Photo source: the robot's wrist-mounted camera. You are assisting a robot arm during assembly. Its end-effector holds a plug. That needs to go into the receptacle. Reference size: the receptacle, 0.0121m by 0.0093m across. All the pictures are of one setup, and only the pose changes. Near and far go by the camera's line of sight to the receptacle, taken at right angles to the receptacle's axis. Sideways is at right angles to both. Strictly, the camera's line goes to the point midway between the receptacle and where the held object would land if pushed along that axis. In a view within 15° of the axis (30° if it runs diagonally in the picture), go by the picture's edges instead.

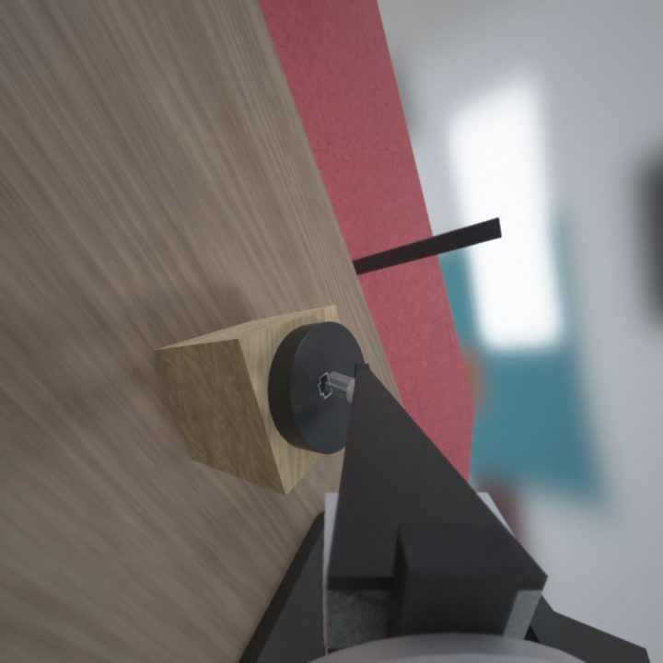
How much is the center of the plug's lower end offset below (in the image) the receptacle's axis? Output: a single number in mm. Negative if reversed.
-2
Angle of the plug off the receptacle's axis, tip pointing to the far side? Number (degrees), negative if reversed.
-5.2
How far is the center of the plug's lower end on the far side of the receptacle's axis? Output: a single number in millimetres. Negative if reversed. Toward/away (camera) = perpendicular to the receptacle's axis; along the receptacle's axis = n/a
1
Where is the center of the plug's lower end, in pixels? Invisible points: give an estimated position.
(330, 381)
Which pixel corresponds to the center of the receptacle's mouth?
(325, 385)
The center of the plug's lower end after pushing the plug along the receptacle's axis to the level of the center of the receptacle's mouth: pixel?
(327, 381)

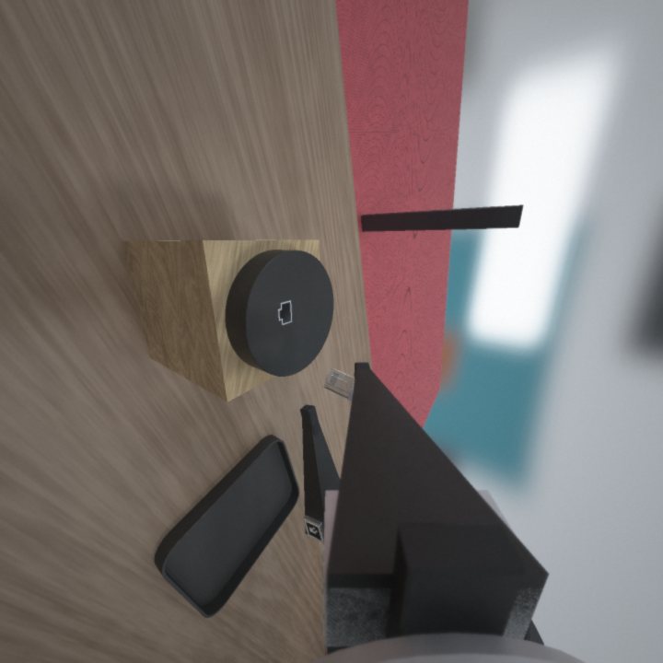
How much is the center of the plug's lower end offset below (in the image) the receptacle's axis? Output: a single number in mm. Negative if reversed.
30
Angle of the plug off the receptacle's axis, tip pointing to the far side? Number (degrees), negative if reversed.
-15.5
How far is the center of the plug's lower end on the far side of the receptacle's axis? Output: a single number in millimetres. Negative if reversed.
16
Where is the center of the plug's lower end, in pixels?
(328, 377)
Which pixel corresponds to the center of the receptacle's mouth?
(286, 312)
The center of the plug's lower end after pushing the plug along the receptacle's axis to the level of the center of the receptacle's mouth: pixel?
(289, 363)

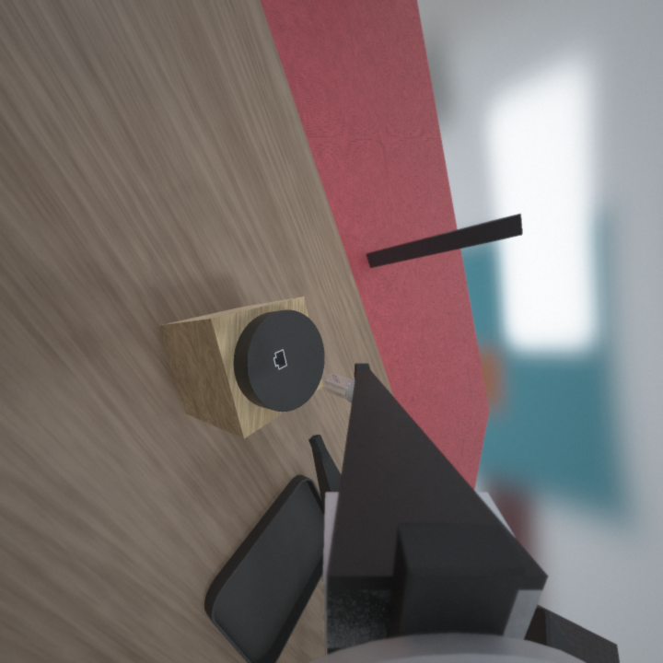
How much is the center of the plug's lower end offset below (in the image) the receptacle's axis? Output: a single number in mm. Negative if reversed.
12
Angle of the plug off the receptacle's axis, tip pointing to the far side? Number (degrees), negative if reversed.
-8.3
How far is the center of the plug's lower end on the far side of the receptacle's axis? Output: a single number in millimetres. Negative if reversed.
-7
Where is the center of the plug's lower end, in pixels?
(330, 381)
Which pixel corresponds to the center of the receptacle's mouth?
(281, 359)
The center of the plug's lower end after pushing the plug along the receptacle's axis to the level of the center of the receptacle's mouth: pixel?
(271, 374)

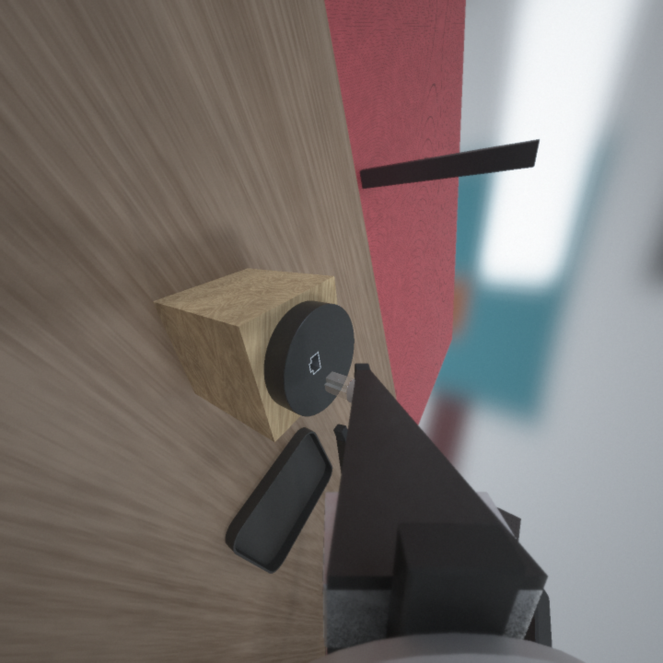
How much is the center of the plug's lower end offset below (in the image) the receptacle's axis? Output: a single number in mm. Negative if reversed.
8
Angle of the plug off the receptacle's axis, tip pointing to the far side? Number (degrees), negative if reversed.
0.0
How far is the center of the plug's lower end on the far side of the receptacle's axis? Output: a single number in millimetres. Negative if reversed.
-8
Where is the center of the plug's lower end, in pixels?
(330, 381)
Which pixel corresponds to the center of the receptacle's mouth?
(315, 363)
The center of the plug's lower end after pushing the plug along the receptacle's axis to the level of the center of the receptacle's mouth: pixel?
(305, 372)

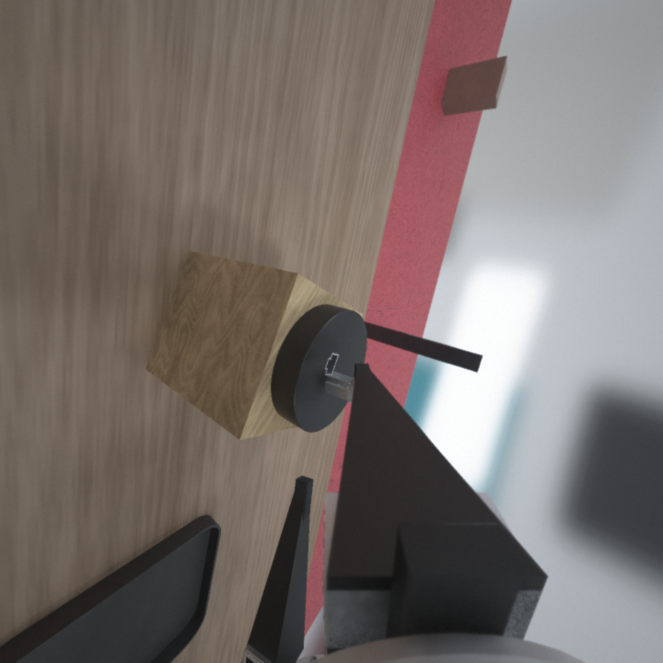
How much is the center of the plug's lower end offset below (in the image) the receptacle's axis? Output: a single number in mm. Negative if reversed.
10
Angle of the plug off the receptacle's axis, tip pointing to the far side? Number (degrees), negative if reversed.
3.6
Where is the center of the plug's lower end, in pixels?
(330, 381)
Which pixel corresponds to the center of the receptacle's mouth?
(331, 364)
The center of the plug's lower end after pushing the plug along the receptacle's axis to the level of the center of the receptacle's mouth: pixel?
(326, 380)

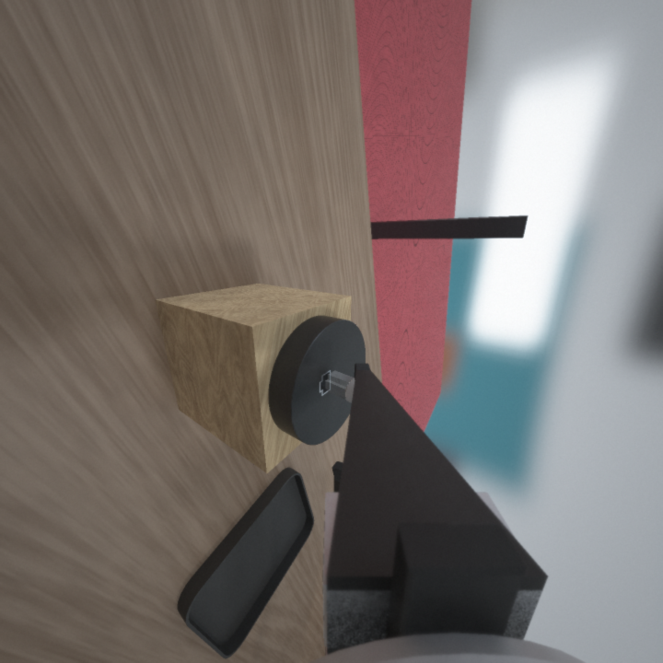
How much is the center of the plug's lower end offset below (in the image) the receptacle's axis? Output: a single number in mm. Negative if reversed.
-2
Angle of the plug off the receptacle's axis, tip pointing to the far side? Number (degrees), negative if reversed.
3.0
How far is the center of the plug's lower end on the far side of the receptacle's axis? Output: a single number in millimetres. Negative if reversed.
1
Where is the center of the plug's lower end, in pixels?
(331, 381)
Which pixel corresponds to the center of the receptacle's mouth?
(326, 382)
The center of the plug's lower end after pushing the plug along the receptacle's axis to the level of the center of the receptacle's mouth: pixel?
(328, 380)
